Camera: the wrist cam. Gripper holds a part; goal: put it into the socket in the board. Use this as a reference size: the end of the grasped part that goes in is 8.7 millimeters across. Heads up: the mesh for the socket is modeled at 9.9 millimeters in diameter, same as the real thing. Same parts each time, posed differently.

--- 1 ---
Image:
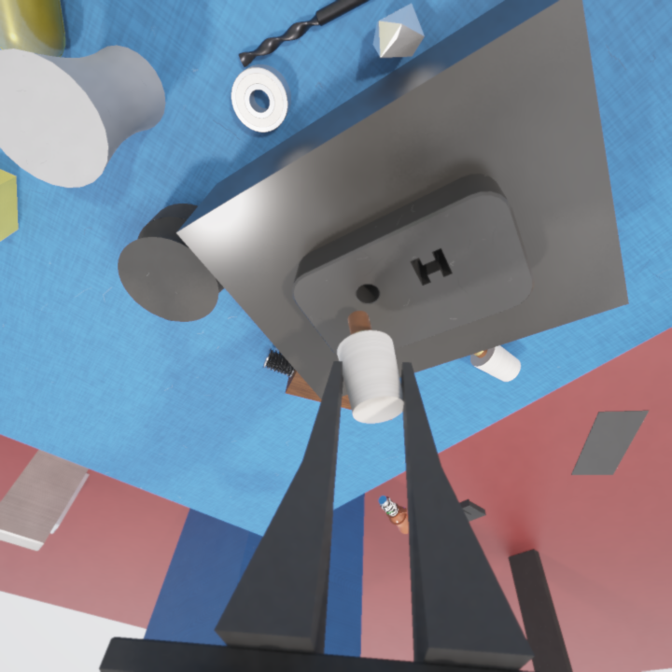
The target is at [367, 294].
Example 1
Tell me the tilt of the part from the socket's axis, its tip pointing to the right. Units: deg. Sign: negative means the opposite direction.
-11.7

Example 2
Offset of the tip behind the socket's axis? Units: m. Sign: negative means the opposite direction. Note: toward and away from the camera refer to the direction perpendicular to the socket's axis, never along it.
0.0045

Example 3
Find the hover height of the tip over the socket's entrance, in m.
0.0102

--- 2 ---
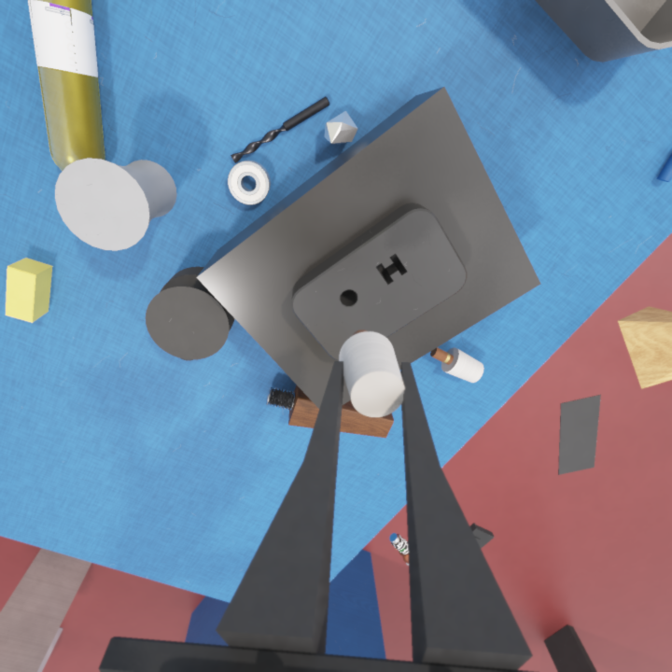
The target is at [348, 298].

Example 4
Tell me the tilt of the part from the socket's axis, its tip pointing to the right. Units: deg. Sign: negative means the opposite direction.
-1.1

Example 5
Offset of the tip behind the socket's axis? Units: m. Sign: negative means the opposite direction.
-0.0041

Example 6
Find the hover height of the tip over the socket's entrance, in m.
0.0569

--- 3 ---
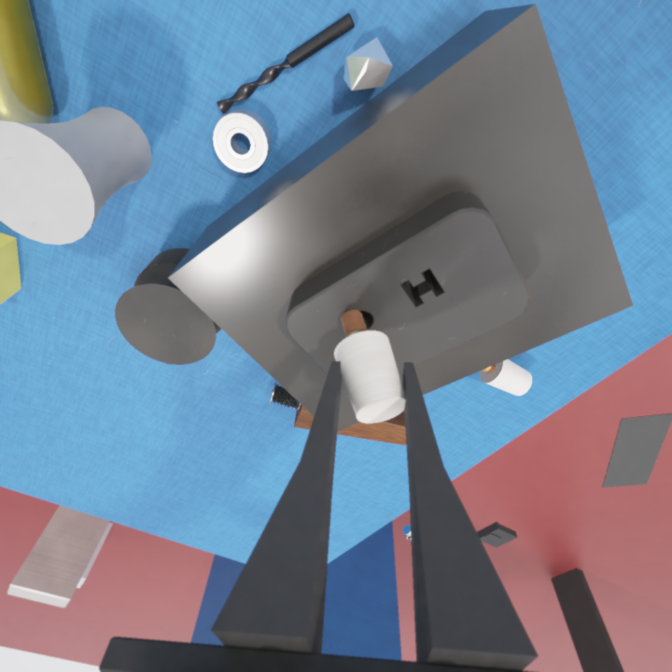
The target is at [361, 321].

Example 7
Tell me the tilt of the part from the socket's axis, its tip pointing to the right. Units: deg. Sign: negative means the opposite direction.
-14.9

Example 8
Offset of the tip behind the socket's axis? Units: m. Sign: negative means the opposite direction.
-0.0035

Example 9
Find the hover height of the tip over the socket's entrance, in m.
0.0017

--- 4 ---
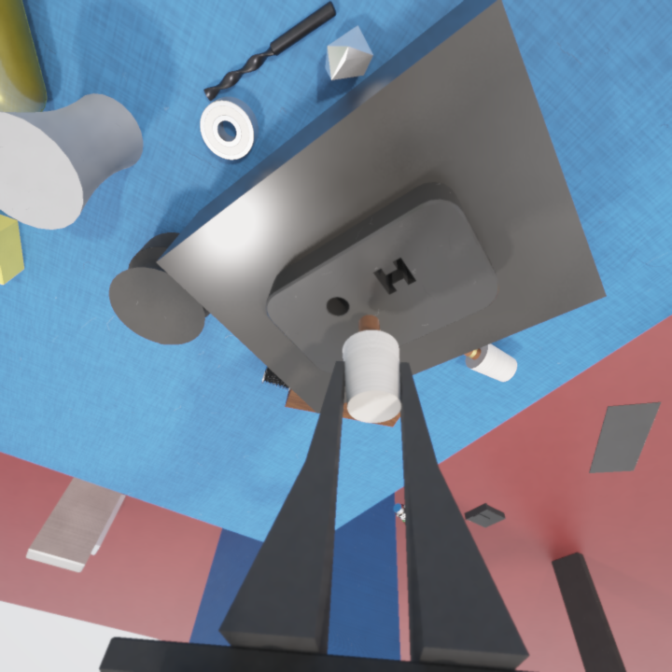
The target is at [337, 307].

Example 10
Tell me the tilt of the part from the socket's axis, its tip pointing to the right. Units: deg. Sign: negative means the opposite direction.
-3.5

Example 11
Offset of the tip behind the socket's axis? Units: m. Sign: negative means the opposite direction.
0.0004

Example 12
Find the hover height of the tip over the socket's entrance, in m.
0.0085

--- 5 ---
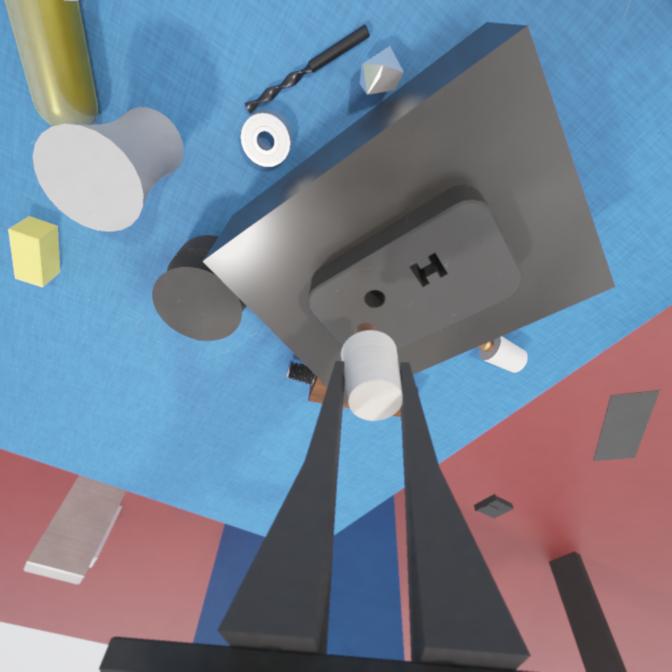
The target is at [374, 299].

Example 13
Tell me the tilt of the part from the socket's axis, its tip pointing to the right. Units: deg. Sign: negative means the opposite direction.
-4.3

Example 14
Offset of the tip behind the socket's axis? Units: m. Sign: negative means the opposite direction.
-0.0013

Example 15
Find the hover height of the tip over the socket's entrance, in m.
0.0257

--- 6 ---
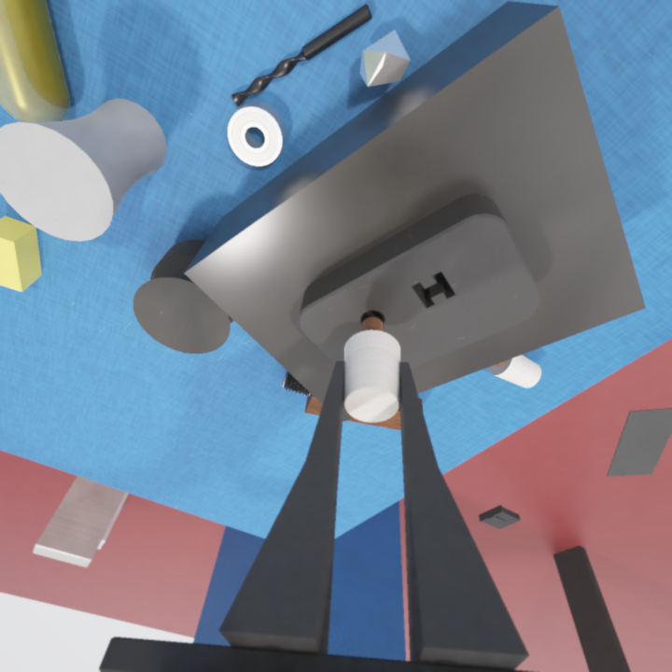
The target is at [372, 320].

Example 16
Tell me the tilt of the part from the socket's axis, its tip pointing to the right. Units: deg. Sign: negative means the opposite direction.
0.0

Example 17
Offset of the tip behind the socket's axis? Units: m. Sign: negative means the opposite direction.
0.0000

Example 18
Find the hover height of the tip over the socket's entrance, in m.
0.0029

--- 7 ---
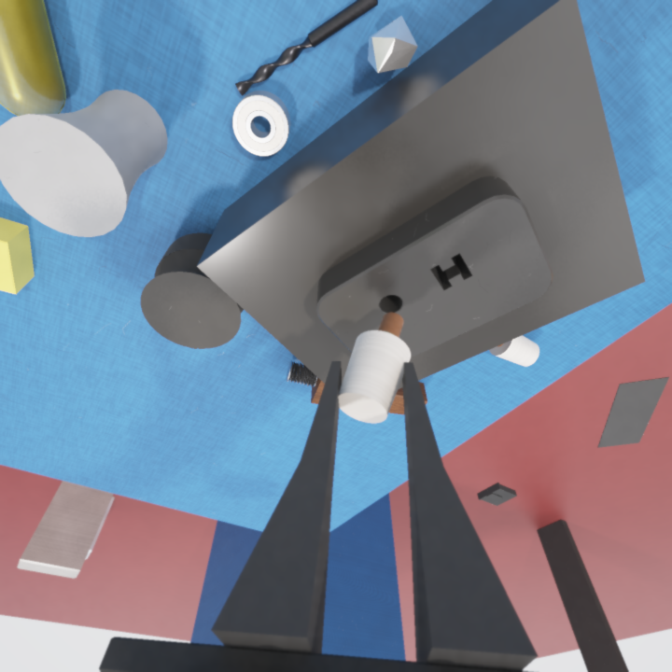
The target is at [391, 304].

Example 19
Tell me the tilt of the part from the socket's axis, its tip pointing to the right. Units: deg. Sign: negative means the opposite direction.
21.2

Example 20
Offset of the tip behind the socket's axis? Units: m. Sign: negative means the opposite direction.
-0.0014

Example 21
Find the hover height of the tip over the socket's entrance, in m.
0.0117

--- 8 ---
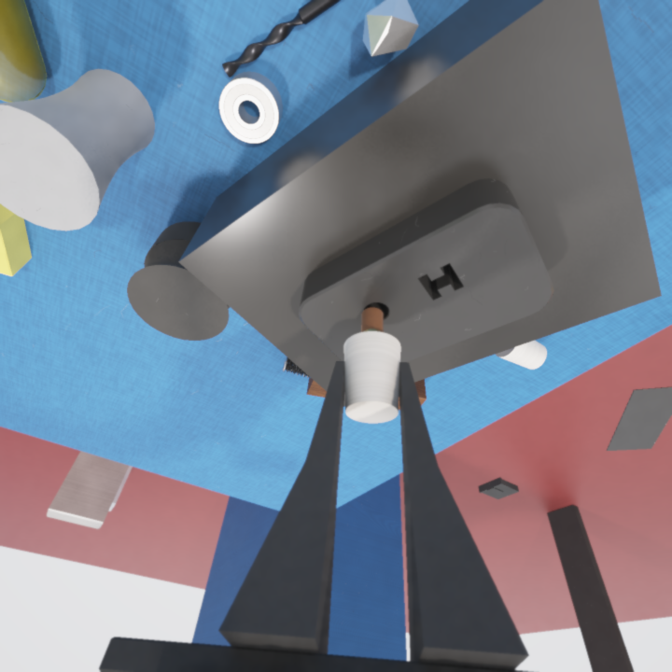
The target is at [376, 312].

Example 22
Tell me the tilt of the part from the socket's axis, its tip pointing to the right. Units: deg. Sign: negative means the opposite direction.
-0.2

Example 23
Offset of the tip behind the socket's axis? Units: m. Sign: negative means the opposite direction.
0.0002

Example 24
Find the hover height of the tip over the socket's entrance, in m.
0.0008
